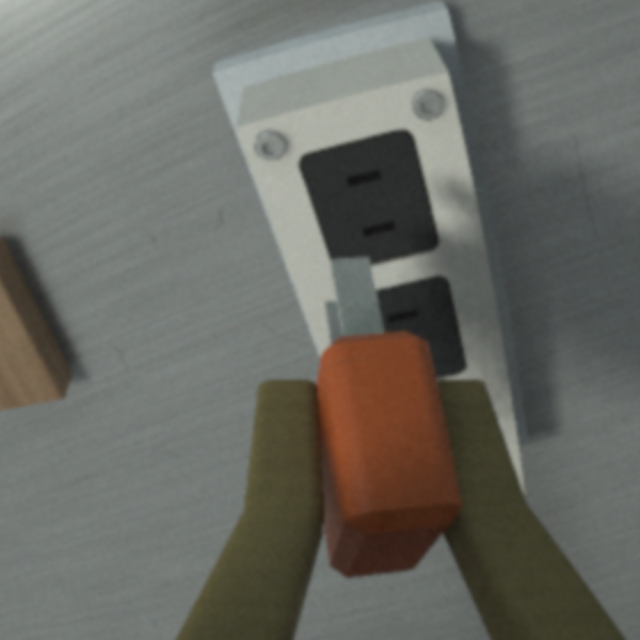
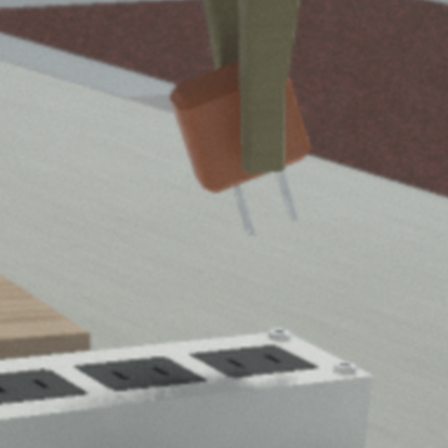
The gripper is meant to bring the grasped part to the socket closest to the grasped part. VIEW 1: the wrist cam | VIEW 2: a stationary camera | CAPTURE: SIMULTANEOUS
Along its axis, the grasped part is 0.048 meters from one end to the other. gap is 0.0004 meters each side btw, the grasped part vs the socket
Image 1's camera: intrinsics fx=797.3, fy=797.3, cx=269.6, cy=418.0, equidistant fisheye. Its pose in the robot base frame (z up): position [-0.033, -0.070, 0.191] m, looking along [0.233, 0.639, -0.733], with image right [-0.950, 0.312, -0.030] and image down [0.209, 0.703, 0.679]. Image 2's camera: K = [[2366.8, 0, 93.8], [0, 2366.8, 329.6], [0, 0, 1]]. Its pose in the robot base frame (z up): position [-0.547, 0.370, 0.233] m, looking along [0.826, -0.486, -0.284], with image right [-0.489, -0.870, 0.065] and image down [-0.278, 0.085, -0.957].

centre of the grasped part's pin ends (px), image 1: [345, 280]
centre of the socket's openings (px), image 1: [371, 204]
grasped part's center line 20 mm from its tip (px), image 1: [364, 385]
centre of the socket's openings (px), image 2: [253, 360]
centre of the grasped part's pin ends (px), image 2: [272, 226]
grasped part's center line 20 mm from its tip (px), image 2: [252, 164]
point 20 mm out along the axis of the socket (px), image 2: [259, 292]
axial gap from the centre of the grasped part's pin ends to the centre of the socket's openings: 36.9 mm
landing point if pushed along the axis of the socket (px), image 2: [260, 352]
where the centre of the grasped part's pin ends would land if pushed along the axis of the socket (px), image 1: [337, 185]
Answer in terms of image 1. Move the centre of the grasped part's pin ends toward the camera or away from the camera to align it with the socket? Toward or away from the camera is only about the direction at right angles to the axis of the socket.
away
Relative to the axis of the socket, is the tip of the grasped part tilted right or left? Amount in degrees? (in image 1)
left, 3.7°
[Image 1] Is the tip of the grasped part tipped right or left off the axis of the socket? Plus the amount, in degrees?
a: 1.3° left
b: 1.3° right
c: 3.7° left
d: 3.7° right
c
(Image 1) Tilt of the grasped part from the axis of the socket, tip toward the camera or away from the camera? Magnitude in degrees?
toward, 24.4°
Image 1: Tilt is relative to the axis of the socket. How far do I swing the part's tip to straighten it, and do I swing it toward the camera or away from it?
24.4°, away from the camera
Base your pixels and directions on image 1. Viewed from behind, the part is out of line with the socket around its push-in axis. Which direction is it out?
Clockwise
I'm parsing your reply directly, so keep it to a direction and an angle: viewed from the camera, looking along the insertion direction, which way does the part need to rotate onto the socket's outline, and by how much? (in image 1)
counterclockwise 18.3°
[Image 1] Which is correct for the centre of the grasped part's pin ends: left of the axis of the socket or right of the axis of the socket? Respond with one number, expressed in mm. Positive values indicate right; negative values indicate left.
-6.7
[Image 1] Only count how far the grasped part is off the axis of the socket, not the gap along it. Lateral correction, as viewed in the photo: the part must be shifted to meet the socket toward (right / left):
Right
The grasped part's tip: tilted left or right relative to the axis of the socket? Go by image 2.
right
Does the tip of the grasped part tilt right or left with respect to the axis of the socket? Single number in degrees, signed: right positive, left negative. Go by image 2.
19.9
